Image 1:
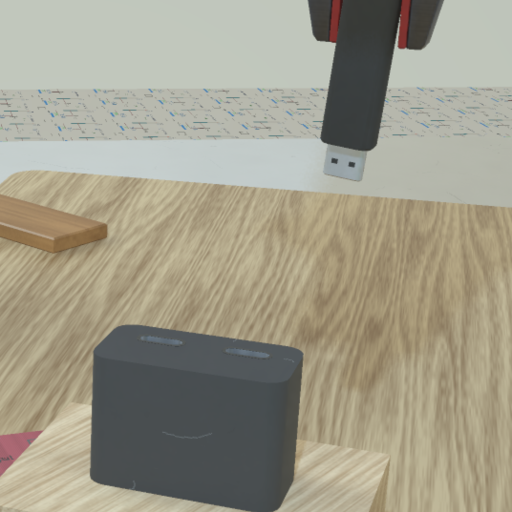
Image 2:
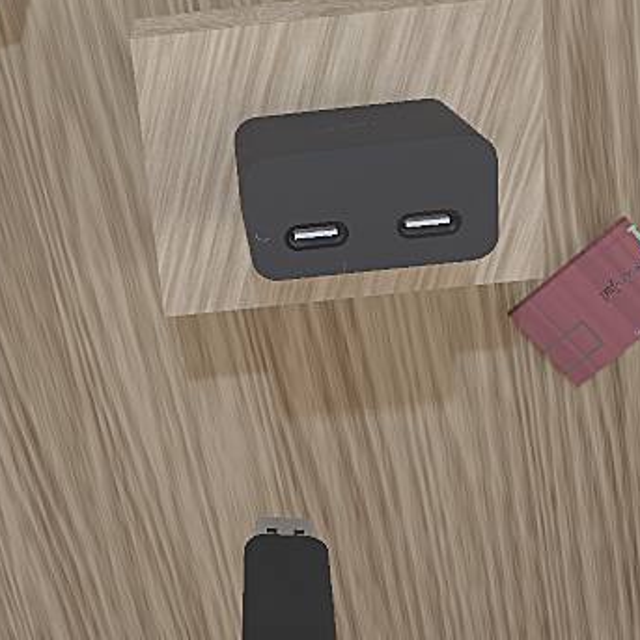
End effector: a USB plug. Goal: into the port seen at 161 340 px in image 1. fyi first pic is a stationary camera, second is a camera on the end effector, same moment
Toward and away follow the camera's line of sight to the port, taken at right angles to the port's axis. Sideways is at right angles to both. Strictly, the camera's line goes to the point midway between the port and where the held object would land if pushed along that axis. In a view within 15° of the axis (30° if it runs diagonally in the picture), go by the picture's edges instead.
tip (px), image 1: (342, 177)
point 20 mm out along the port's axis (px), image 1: (165, 245)
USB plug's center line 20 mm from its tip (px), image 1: (358, 81)
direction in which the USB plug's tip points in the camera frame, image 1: [-0.10, 0.93, 0.35]
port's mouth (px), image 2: (429, 224)
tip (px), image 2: (284, 524)
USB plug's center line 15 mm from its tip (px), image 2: (287, 598)
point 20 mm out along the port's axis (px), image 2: (464, 271)
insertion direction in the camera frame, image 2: [0.00, -0.30, 0.95]
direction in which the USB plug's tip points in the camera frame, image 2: [0.08, -0.31, 0.95]
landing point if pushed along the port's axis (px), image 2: (266, 417)
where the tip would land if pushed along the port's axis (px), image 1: (330, 311)
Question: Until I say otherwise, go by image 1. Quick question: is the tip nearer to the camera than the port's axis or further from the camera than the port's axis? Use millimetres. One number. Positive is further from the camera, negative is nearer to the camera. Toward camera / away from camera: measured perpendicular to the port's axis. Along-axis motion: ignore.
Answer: 24.3
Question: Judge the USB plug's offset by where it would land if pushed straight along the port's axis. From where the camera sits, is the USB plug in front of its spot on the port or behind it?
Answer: behind
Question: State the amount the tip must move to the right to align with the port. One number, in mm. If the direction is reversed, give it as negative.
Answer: -34.2
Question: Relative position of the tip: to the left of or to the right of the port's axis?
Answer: right
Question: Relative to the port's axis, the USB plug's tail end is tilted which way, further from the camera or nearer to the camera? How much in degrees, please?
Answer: nearer, 1°
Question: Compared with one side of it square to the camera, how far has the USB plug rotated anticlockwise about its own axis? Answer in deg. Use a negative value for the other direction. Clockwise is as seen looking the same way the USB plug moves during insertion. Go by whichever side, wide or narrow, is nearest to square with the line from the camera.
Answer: -14
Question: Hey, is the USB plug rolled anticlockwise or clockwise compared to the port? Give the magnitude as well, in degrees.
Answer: clockwise, 6°
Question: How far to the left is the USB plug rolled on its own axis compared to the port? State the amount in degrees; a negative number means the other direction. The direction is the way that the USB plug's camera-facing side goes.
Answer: 6
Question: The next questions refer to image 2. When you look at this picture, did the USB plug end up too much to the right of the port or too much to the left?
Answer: left
